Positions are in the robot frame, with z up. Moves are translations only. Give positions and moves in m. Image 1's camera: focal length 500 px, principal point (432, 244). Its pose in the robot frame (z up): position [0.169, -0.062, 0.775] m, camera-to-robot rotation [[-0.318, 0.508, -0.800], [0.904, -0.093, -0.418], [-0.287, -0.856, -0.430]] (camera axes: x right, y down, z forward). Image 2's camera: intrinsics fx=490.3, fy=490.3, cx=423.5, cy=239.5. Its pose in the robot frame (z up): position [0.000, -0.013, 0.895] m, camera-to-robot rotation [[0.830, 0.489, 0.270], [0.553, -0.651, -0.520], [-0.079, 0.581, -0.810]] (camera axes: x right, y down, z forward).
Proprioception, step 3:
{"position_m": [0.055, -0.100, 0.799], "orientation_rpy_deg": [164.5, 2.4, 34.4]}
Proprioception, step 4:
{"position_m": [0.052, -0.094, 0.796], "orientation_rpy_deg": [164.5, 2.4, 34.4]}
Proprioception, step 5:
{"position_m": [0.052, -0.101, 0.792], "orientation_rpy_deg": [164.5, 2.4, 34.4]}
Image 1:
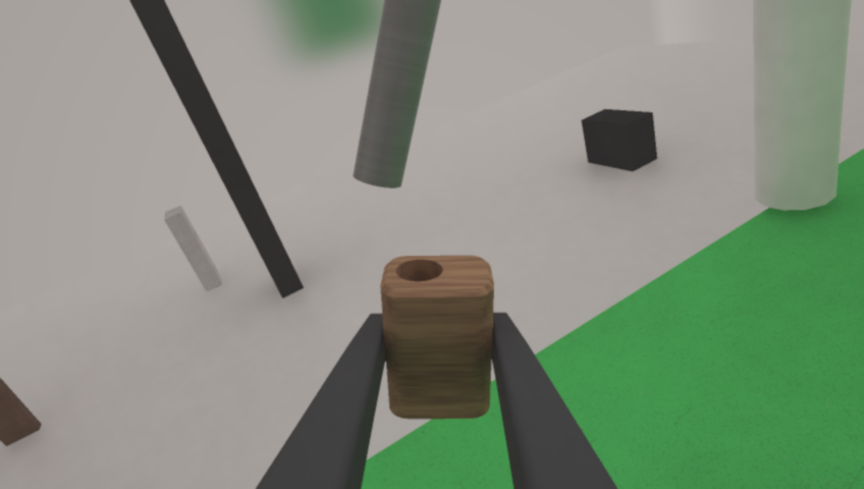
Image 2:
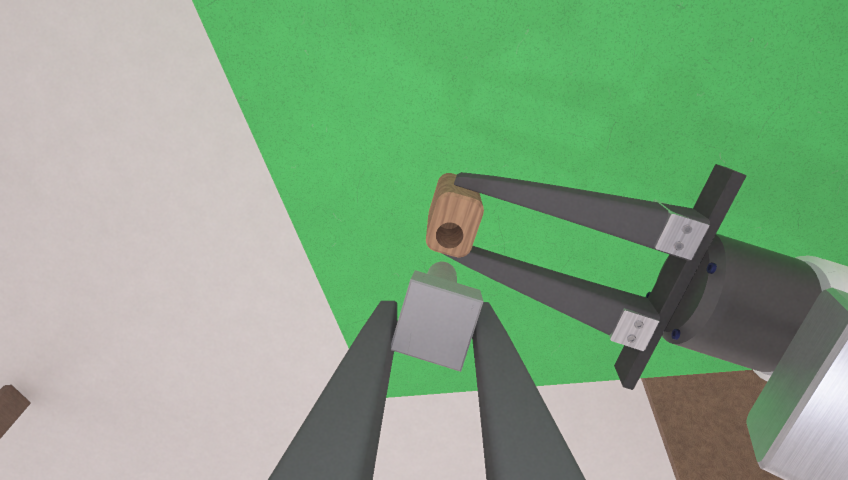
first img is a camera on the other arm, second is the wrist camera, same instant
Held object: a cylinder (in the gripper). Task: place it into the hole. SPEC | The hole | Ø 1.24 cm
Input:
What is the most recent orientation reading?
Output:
[164.5, 2.4, 34.4]
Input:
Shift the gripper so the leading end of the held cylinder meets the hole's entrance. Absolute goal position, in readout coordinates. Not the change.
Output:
[0.053, -0.098, 0.766]
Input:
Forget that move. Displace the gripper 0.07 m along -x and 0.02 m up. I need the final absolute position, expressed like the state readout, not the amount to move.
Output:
[-0.018, -0.101, 0.812]
